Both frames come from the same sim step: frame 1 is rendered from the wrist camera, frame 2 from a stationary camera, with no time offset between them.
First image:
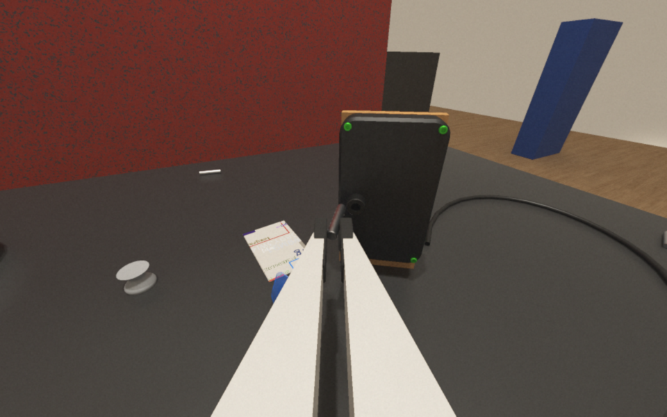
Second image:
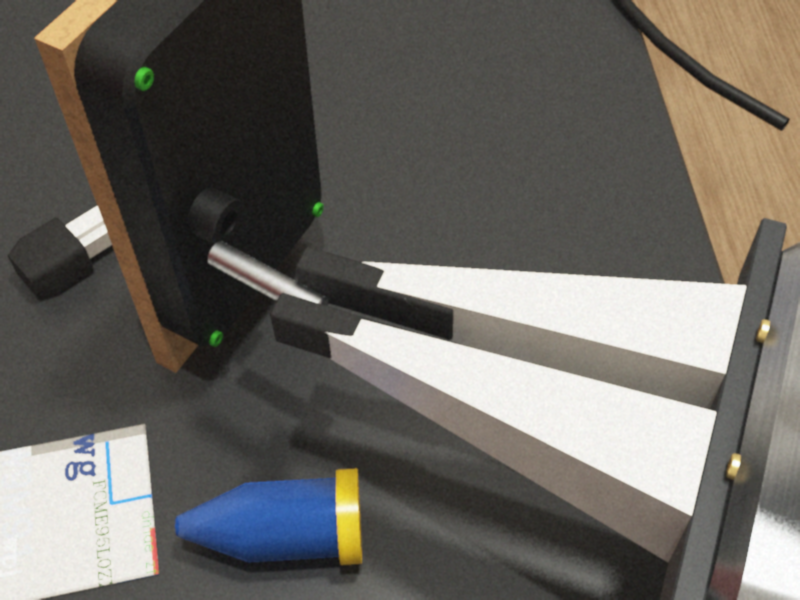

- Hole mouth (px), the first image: (355, 207)
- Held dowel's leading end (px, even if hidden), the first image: (341, 207)
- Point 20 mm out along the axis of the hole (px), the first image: (353, 223)
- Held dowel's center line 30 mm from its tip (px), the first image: (332, 233)
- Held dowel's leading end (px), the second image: (215, 252)
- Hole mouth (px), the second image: (229, 223)
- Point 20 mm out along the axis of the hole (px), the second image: (295, 254)
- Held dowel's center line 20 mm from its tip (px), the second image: (280, 287)
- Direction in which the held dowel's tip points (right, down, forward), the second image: [-0.84, -0.44, 0.32]
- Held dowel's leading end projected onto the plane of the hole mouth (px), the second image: (207, 248)
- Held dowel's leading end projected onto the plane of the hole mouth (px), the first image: (342, 206)
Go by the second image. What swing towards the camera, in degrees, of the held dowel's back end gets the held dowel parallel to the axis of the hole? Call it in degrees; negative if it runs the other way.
-2
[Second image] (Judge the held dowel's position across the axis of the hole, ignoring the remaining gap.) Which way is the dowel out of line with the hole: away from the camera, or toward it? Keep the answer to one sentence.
It is out of line toward the camera.
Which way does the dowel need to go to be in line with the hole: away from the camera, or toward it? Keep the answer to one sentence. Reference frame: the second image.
It needs to go away from the camera.
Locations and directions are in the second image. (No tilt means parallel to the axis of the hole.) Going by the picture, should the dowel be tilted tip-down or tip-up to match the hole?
tip-down
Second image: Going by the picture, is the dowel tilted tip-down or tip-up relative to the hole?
tip-up
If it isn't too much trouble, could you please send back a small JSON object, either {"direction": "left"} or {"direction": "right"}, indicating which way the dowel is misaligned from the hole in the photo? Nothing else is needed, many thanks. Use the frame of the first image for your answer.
{"direction": "left"}
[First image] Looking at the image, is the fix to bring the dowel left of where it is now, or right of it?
The fix is to bring it right.
